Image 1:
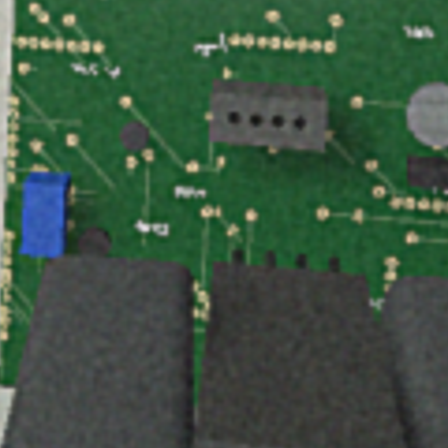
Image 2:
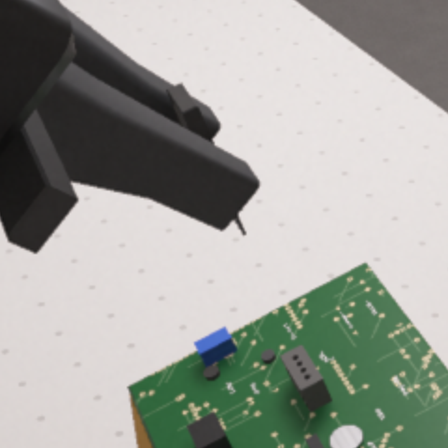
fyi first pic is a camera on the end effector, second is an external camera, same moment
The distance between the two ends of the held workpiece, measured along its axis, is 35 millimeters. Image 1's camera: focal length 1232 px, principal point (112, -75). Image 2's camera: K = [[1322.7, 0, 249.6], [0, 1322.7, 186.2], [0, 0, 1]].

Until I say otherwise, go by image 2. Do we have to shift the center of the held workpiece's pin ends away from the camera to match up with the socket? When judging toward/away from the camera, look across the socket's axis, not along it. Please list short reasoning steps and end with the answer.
Image 2: tip at (238, 225), socket at (301, 366)
Image 1: tip at (285, 257), socket at (267, 121)
Let g be the gap along the axis, d the offset away from image 2's camera, and s the offset to the right in image 2
s ≈ 0.2 mm
In image 2 it looks 32.7 mm out along the axis: 0.73 g + 0.69 d = 32.7
In image 1 it looks 1.3 mm across the axis (right is positive): -0.99 d + 0.17 s = 1.3
Solving: g = 46.0 mm, d = -1.3 mm
Answer: yes
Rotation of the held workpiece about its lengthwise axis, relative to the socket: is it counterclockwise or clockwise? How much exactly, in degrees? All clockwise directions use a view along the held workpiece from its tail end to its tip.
0°
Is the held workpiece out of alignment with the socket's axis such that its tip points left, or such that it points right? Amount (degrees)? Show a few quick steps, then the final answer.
Tip at (238, 225)
30 mm back along its center line: (189, 115)
If it were straight, that would be at (189, 115)
The difference has a component of 0.0 px right
At about 5.01 px/mm, that's 0.0 / 5.01 = 0.0 mm
Its tail end leans asin(0.0 / 30) = 0° that way
Answer: 0°
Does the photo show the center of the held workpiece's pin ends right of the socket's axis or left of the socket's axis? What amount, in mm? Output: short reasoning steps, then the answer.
Tip at (238, 225), socket at (301, 366)
Gap along the axis ≈ 46.1 mm
Pushed straight in, it lands at (303, 370)
Its miss has a component of 0.7 px right
Scale that way ≈ 4.28 px/mm
Offset = 0.7 / 4.28 = 0.2 mm
Answer: 0.2 mm right
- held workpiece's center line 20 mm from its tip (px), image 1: (291, 365)
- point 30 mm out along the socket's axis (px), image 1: (268, 197)
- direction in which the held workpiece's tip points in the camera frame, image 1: [0.12, -0.08, 0.99]
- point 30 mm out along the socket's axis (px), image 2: (260, 275)
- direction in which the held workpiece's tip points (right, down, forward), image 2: [0.32, 0.75, 0.58]
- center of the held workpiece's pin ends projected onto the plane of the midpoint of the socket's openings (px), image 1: (278, 121)
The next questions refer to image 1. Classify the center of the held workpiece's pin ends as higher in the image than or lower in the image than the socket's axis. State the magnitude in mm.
0.0 mm
